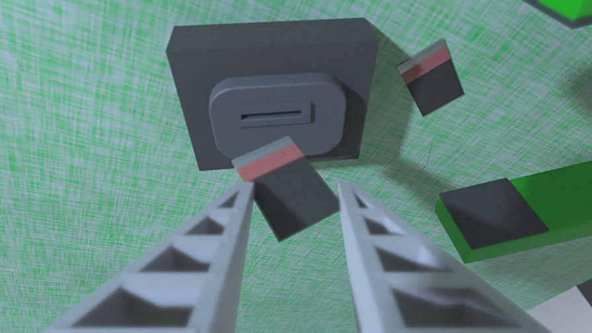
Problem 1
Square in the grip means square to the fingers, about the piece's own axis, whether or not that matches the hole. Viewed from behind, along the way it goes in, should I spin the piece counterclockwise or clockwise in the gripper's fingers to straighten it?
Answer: clockwise
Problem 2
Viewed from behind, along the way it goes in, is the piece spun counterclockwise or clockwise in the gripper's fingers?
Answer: counterclockwise
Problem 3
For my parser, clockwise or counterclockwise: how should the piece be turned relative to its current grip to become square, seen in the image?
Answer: clockwise
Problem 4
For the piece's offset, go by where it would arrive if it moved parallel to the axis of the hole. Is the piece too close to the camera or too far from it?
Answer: Too far
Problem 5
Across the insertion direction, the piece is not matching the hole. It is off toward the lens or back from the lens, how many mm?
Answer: Back from the lens, 1.4 mm.
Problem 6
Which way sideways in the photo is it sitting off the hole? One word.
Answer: left
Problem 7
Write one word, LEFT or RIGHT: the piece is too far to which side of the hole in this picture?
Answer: LEFT
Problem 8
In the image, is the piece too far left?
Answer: Yes
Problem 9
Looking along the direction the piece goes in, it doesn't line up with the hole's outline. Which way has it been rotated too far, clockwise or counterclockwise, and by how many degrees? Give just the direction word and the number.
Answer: counterclockwise 6
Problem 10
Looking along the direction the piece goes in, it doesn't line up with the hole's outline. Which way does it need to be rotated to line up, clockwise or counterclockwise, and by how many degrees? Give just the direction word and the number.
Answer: clockwise 6
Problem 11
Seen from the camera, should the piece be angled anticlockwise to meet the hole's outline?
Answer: No
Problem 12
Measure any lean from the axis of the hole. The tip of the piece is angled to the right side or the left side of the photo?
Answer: It is angled to the left side.
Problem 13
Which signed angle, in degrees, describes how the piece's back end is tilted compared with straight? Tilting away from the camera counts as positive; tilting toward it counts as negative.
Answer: +2°
